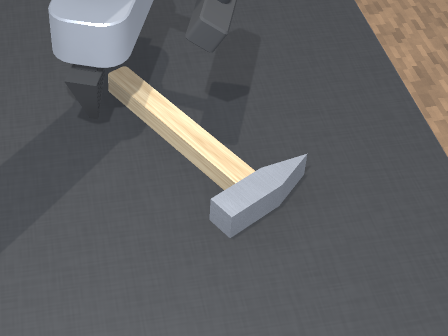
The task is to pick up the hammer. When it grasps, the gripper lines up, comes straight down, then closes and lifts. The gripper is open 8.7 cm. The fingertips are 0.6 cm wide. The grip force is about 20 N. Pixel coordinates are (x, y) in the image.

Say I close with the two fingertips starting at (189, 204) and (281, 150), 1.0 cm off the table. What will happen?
It's held firmly, and lifts cleanly.
